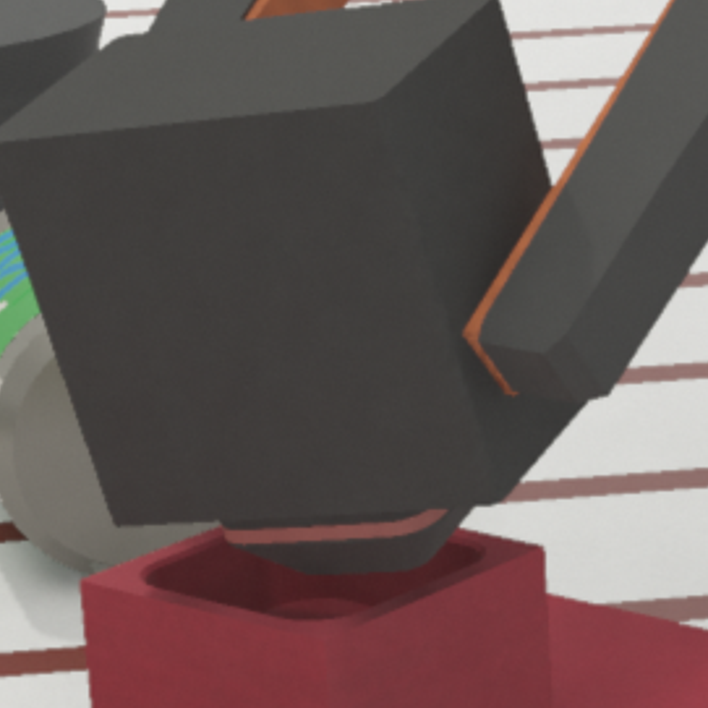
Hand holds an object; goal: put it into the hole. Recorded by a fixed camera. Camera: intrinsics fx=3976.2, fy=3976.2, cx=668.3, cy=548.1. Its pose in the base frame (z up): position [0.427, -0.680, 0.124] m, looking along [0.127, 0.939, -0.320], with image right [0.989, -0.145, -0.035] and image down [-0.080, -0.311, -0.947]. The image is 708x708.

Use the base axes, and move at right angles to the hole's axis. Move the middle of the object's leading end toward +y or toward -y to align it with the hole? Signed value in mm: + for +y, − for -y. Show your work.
Move to the right ≈ -5.0 mm, along [1.00, -0.05, 0.00]
Move away from the viewer ≈ 5.2 mm, along [0.05, 1.00, 0.00]
y: -5.0 × -0.05 + 5.2 × 1.0 = 5.4 mm
Answer: 5.4
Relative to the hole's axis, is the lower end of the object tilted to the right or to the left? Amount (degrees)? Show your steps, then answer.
Lower end at [388, 538]
30 mm back along its center line: [254, 110]
If it were straight, that would be at [360, 81]
The difference has a component of 108.1 px to the left
At about 16.22 px/mm, that's 108.1 / 16.22 = 6.7 mm
Its upper end leans asin(6.7 / 30) = 13° that way, so its lower end points to the right
Answer: 13° right
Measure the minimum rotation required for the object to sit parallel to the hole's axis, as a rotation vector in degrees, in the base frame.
[-4, 13, 0]
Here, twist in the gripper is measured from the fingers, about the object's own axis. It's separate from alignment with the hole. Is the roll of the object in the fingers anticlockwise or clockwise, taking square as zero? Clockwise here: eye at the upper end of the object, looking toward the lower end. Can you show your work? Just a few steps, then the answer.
Across its lower end, its midline runs from [326, 541] to [451, 535]
Square in the fingers, that would run from [336, 532] to [441, 544]
So it's rolled about 15° anticlockwise
Answer: anticlockwise
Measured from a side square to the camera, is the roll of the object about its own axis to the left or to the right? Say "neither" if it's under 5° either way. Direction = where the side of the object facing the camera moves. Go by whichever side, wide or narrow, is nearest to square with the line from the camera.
left
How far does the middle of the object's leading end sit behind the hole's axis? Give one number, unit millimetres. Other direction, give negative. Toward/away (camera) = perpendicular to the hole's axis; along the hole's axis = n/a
-5.2
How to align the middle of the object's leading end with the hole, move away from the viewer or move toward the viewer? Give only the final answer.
away
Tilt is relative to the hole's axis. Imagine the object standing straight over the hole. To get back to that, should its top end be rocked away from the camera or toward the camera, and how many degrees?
Away from the camera, 5 degrees.
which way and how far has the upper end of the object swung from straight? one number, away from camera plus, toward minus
-5°
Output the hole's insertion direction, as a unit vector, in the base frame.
[0.00, 0.00, -1.00]
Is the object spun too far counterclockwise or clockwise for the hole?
Counterclockwise
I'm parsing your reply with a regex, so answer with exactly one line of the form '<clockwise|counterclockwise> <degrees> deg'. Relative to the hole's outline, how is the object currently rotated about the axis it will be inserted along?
counterclockwise 14 deg
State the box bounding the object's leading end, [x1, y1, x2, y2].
[295, 501, 481, 576]
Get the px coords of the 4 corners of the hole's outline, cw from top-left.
[121, 577], [305, 505], [503, 548], [322, 626]
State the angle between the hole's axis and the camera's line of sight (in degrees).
71
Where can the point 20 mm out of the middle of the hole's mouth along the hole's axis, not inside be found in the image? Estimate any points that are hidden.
[293, 269]
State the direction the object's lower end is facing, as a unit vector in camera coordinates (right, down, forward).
[0.25, 0.88, 0.41]
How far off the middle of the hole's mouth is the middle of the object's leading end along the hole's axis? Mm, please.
3.1 mm
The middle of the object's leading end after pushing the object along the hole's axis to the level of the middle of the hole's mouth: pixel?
[391, 583]
